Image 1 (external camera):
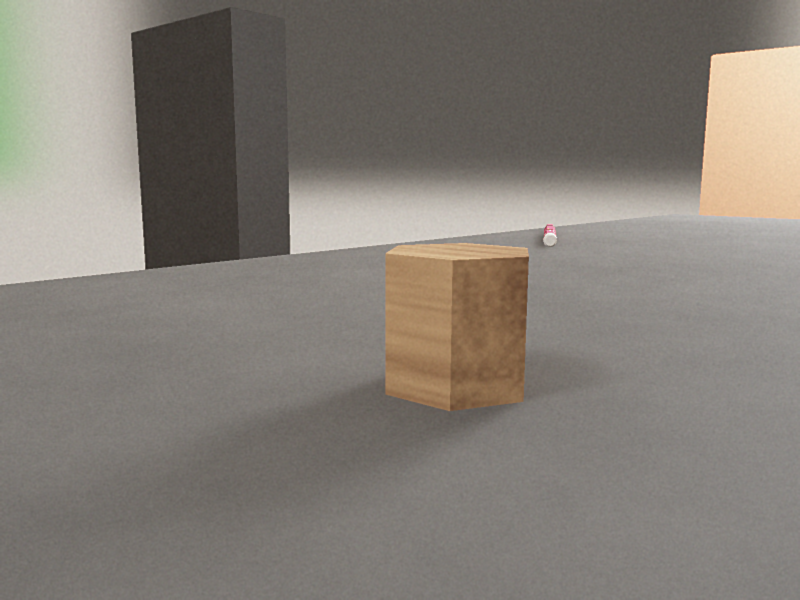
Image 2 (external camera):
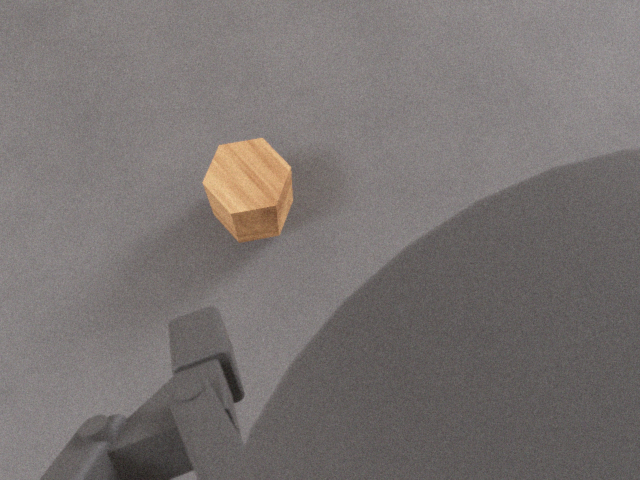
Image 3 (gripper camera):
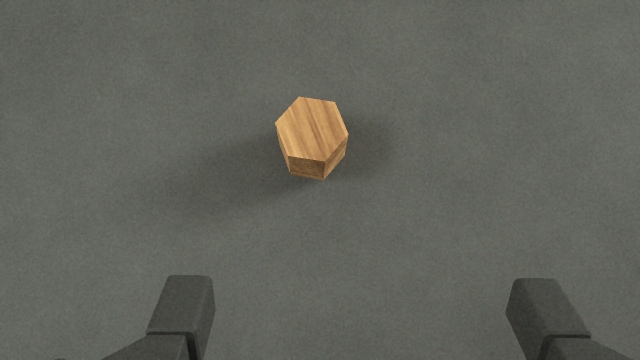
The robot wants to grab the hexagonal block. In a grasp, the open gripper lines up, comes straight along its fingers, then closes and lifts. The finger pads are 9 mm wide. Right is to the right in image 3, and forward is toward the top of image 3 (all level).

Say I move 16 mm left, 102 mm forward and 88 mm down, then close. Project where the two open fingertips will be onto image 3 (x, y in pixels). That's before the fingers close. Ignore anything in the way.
(229, 78) and (379, 80)

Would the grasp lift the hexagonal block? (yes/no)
no
